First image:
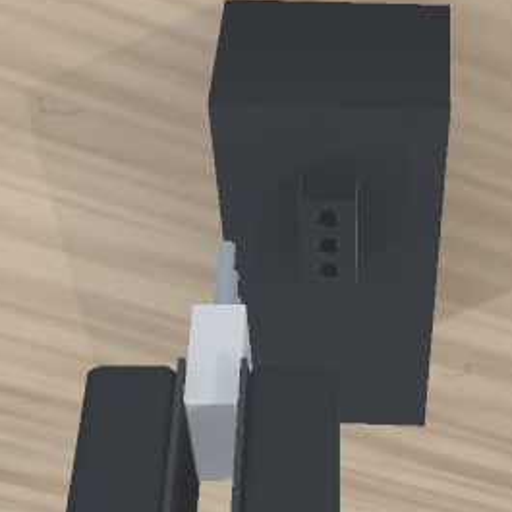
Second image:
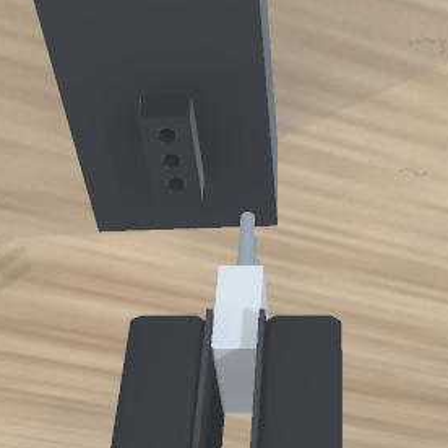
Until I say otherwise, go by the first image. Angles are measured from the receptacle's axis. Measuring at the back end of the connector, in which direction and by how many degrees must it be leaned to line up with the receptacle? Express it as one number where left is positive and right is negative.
+3°
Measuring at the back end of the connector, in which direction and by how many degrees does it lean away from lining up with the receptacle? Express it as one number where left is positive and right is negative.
-3°
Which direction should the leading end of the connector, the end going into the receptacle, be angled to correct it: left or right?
right
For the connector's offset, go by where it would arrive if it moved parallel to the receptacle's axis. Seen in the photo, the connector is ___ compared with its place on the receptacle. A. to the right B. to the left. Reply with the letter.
B
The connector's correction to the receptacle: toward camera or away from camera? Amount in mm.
Away from camera, 5 mm.
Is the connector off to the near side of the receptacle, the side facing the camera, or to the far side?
near
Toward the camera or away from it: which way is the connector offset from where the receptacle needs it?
Toward
